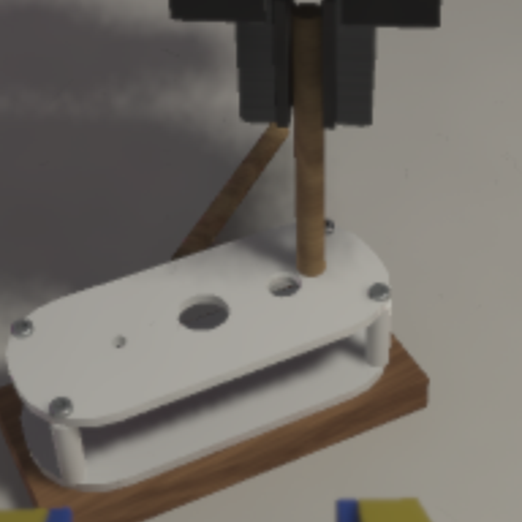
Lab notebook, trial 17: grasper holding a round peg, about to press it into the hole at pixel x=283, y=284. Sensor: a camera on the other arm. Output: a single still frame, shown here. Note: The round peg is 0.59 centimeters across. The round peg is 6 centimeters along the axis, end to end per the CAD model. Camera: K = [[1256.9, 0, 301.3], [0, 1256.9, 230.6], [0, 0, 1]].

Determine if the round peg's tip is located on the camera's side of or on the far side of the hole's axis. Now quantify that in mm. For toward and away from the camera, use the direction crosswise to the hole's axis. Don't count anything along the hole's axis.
Far side, 4.8 mm

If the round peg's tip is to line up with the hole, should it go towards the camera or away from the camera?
Towards

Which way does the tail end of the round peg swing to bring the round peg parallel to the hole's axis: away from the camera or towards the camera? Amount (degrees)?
0°

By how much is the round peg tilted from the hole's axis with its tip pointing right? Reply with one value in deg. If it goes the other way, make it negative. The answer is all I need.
0

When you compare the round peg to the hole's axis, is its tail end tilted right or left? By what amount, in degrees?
0°
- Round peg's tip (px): (311, 267)
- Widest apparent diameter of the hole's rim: 30 px
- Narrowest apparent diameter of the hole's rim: 20 px
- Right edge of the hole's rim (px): (298, 284)
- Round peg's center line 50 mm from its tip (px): (308, 58)
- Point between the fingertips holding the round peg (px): (309, 106)
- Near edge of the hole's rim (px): (283, 294)
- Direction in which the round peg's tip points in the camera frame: [0.01, 0.77, 0.63]

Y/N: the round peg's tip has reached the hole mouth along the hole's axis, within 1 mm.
Yes
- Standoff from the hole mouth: 0.2 mm
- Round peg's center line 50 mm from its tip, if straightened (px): (308, 58)
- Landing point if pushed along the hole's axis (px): (311, 268)
